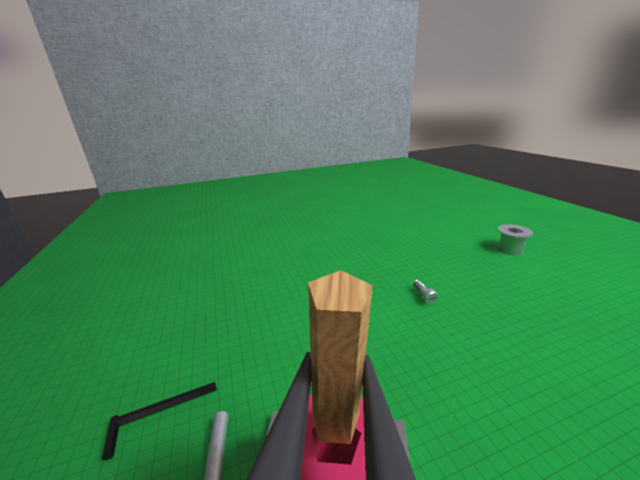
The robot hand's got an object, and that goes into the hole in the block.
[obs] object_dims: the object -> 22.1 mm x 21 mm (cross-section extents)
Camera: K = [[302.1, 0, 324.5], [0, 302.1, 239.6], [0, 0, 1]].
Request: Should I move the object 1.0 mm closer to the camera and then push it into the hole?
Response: Not yet. Tilt the object's top 3 degrees left and 4 degrees farther from the camera, pivoting on its bottom. Then make that move, and push it straight in.
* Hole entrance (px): (335, 439)
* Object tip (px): (335, 420)
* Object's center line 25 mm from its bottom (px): (336, 386)
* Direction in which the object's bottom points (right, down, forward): [0.00, 0.87, 0.50]
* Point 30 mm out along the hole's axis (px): (333, 396)
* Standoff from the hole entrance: 12.2 mm
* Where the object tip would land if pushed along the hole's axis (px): (336, 437)
